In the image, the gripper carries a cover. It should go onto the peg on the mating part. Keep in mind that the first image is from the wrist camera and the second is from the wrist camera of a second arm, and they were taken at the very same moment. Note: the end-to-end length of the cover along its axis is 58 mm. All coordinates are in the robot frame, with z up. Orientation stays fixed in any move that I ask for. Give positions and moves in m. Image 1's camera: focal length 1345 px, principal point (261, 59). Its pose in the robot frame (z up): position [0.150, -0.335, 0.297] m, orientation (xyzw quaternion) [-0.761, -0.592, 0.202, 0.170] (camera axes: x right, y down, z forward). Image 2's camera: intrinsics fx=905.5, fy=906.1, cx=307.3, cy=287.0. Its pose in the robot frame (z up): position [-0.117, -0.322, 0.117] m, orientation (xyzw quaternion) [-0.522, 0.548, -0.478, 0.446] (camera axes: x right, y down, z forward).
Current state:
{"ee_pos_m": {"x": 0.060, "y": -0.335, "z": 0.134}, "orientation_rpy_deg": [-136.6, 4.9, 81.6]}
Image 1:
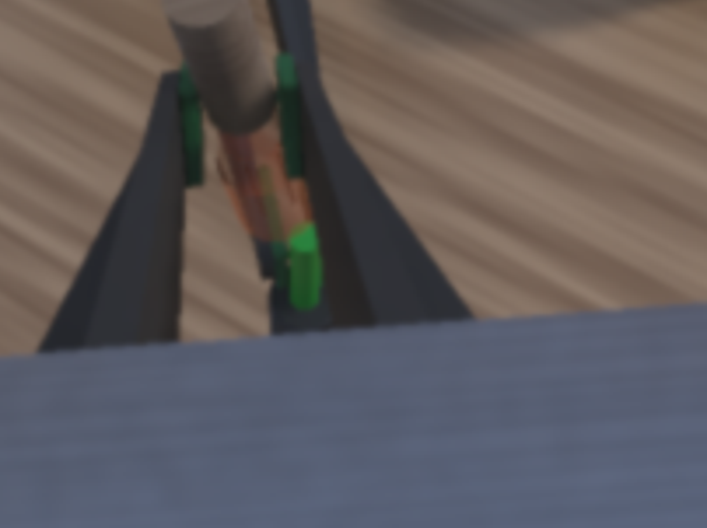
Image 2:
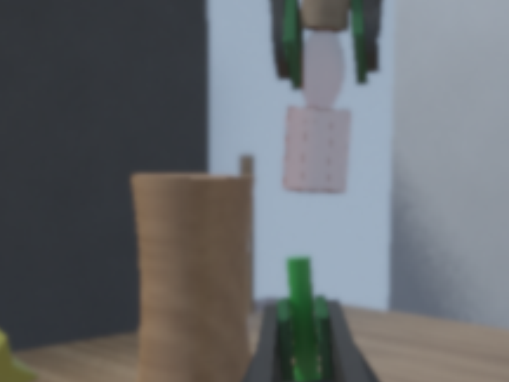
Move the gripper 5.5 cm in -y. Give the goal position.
{"x": 0.060, "y": -0.390, "z": 0.134}
